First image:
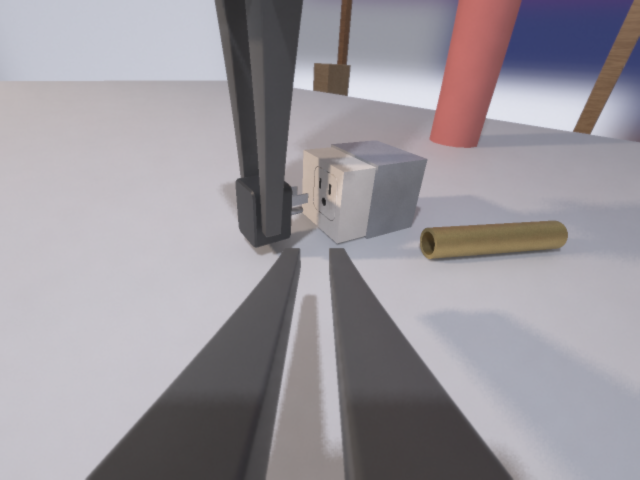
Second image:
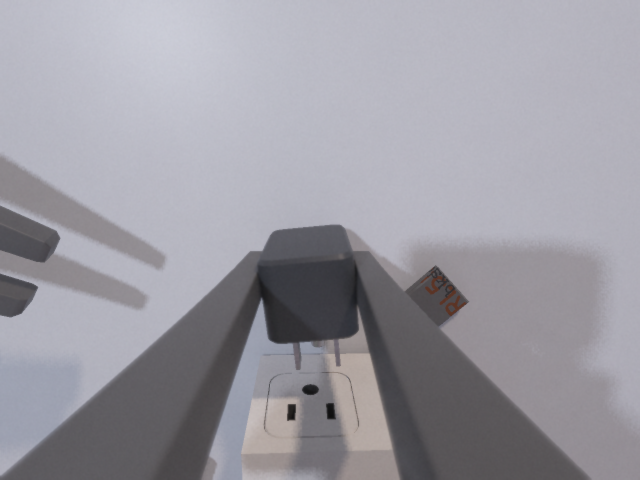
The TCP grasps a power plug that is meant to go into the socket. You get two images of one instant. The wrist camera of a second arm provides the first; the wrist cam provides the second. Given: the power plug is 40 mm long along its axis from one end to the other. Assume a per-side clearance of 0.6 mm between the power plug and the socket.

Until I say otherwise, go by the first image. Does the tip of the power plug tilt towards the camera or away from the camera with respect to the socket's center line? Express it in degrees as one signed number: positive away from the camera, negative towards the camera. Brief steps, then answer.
If it were straight, the power plug would be seen about 65° from end-on
It's seen about 60° from end-on
Its back end leans 65 - 60 = 5° towards the camera, so its tip points away from the camera
Final answer: 5

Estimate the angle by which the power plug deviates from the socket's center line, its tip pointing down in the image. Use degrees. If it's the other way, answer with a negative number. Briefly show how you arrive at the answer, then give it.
Tip at (302, 201)
30 mm back along its center line: (260, 210)
If it were straight, that would be at (258, 208)
The difference has a component of 1.9 px down in the image
At about 1.65 px/mm, that's 1.9 / 1.65 = 1.2 mm
Its back end leans asin(1.2 / 30) = 2° that way, so its tip points up in the image
Final answer: -2

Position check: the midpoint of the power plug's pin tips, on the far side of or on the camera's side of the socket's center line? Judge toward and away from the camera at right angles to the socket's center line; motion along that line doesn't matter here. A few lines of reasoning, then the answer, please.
The first image: tip at (302, 201), socket at (324, 193)
The second image: tip at (318, 354), socket at (310, 400)
Let g be the gap along the axis, d the offset away from the first image's camera, and s the offset downward in the first image
s ≈ 2.4 mm
In the first image it looks 15.3 mm out along the axis: 0.87 g + 0.49 d = 15.3
In the second image it looks 2.6 mm across the axis (right is positive): 0.89 d - 0.46 s = 2.6
Solving: g = 15.2 mm, d = 4.2 mm
Final answer: far side

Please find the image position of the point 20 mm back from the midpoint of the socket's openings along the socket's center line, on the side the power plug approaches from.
(297, 198)

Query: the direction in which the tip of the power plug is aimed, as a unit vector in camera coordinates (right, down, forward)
[0.81, -0.26, 0.52]

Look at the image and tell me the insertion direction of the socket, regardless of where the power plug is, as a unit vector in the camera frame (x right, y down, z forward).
[0.87, -0.22, 0.45]

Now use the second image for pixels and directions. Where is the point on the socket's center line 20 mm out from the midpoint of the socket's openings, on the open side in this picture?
(310, 348)

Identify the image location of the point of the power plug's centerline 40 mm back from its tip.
(305, 240)

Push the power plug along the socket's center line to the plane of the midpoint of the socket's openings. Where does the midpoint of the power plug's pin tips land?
(318, 393)

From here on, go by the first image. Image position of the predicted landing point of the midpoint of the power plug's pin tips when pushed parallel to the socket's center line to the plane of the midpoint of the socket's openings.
(322, 197)

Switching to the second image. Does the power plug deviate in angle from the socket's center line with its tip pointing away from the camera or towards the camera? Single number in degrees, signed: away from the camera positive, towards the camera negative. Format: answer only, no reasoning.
0

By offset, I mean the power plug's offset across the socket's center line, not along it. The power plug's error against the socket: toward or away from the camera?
Away

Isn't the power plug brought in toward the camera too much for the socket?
No
